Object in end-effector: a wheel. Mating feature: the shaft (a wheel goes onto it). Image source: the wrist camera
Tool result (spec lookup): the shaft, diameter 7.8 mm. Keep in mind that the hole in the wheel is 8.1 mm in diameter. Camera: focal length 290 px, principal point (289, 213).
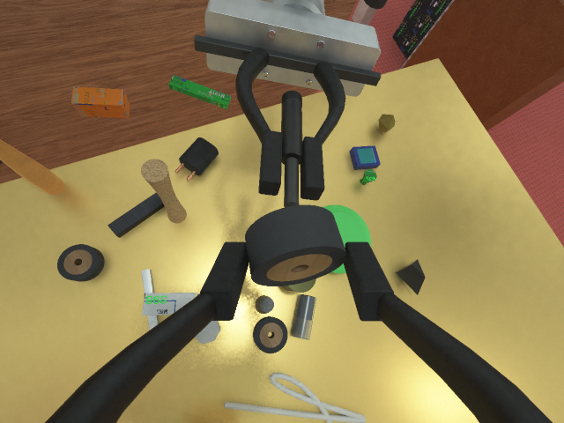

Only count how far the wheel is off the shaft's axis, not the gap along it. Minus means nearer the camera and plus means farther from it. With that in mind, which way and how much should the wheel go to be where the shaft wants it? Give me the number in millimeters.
+7.3 mm
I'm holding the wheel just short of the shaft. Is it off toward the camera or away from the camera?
It's off toward the camera.
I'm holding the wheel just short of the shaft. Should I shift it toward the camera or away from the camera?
I should shift it away from the camera.
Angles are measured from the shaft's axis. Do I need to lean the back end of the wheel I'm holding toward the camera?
No.
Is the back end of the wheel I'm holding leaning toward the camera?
Yes.
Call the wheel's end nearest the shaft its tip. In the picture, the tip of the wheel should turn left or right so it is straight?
right
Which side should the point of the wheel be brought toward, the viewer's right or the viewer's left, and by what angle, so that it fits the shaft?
The viewer's right, 13°
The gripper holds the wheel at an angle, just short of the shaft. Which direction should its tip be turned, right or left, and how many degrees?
Right, 13 degrees
